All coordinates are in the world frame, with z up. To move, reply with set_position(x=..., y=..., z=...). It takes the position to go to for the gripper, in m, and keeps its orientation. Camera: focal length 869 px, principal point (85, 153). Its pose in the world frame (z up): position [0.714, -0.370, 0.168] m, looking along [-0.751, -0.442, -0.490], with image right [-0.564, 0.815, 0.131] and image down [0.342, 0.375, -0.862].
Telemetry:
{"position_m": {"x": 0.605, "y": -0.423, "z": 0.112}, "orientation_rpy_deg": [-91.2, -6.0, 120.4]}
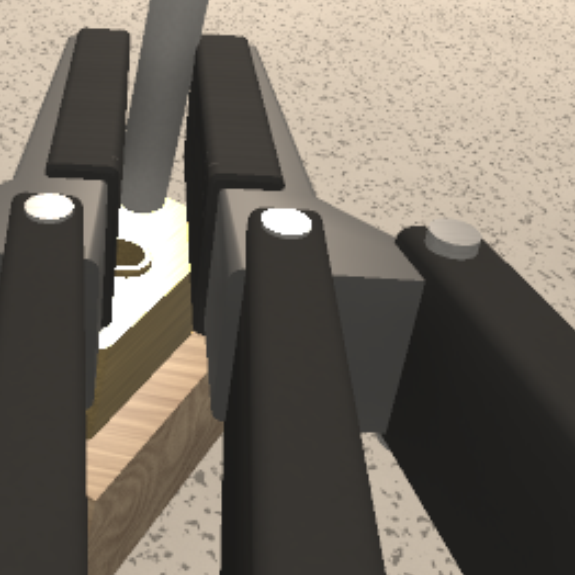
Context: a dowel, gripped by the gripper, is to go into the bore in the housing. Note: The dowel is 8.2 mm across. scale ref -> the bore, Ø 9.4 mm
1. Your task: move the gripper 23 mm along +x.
set_position(x=0.628, y=-0.423, z=0.112)

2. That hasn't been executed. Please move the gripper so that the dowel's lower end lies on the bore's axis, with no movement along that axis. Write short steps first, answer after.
Now at {"x": 0.605, "y": -0.423, "z": 0.112}
Move by {"x": -0.024, "y": -0.013, "z": 0.000}
x: 0.605 - 0.024 = 0.581
y: -0.423 - 0.013 = -0.436
z: 0.112 + 0.000 = 0.112
So: set_position(x=0.581, y=-0.436, z=0.112)
